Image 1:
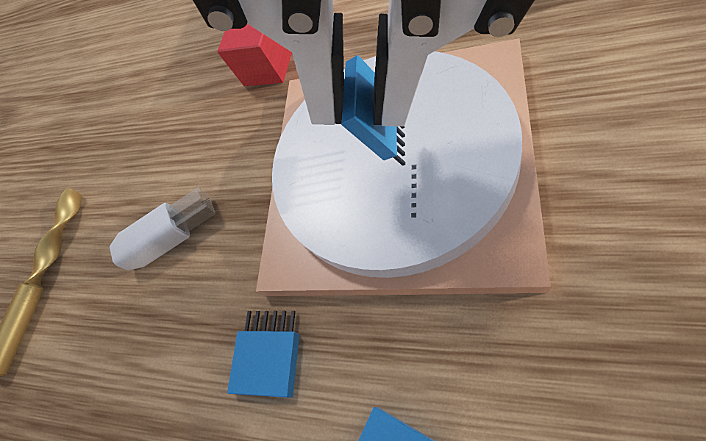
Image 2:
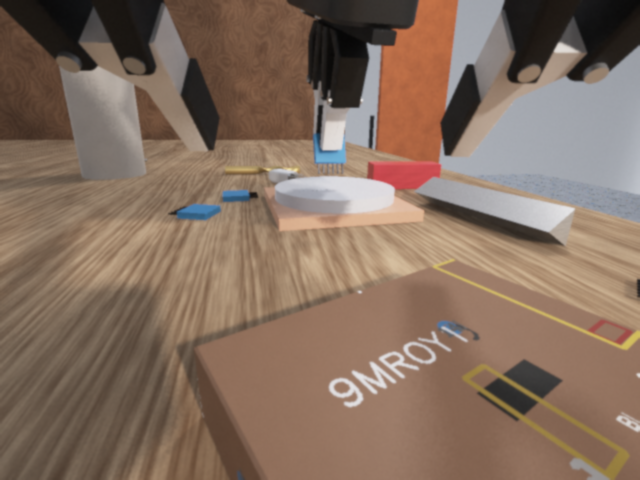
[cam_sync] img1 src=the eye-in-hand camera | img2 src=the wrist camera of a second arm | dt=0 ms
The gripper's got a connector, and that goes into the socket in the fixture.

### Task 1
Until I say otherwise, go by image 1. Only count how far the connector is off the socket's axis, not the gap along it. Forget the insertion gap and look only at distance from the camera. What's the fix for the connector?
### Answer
Move it toward the camera.
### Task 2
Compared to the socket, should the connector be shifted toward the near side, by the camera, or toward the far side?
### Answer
Toward the near side, 11.9 mm.
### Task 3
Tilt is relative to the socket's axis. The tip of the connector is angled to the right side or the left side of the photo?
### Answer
It is angled to the right side.
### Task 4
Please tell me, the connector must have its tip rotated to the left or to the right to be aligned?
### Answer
To the left.
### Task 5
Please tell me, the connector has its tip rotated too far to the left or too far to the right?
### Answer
Too far to the right.
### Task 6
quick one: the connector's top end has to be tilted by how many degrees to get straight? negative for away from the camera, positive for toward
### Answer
+7°
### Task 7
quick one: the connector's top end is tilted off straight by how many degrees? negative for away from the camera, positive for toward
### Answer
-7°
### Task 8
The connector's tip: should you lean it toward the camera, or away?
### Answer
away
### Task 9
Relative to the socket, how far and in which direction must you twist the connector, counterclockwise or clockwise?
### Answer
Twist it 2° clockwise.
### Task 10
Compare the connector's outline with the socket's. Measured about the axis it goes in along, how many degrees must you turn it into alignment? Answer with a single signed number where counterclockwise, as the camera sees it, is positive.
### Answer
-2 degrees
